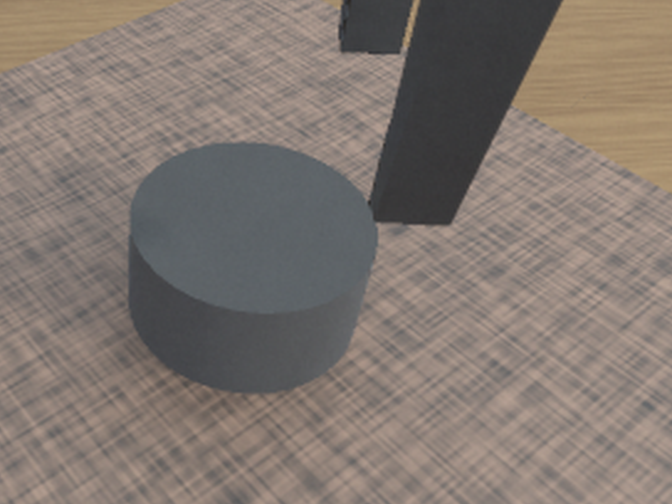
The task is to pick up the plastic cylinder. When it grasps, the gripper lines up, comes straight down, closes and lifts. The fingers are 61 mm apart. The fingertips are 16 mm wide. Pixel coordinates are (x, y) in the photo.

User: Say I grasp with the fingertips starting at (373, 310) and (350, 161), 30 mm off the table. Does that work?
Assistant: No.
